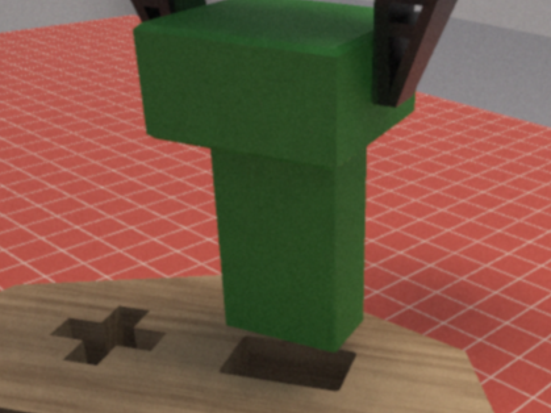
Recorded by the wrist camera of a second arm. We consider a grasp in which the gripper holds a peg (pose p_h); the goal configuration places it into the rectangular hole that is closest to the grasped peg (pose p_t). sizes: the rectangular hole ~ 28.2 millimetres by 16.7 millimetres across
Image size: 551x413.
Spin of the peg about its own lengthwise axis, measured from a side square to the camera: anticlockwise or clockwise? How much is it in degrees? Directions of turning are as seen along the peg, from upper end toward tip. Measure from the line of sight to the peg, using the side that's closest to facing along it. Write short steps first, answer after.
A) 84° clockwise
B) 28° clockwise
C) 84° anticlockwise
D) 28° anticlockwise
Across its tip, its midline runs from [242, 308] to [350, 335]
Square to the camera, that would run from [234, 323] to [355, 320]
So it's rolled about 28° clockwise
=> B

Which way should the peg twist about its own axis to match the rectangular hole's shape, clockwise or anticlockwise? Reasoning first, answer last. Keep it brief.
Across its tip, its midline runs from [242, 308] to [350, 335]
Matched to the rectangular hole, that would run from [238, 313] to [353, 330]
So it's rolled about 9° clockwise
=> Anticlockwise

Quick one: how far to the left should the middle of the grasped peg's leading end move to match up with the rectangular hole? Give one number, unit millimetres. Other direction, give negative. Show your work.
Tip at [295, 321], rectangular hole at [289, 362]
Gap along the axis ≈ 8.0 mm
Pushed straight in, it lands at [296, 351]
Its miss has a component of 7.4 px to the right
Scale that way ≈ 4.33 px/mm
Offset = 7.4 / 4.33 = 1.7 mm
=> 1.7

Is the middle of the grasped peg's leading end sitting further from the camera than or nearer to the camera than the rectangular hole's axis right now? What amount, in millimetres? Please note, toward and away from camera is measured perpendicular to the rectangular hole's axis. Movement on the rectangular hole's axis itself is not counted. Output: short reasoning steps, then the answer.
Tip at [295, 321], rectangular hole at [289, 362]
Gap along the axis ≈ 8.0 mm
Pushed straight in, it lands at [296, 351]
Its miss has a component of 10.8 px further from the camera
Scale that way ≈ 2.35 px/mm
Offset = 10.8 / 2.35 = 4.6 mm
=> Further, 4.6 mm
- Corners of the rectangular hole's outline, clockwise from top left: [244, 335], [357, 352], [339, 392], [217, 372]
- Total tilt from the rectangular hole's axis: 0°
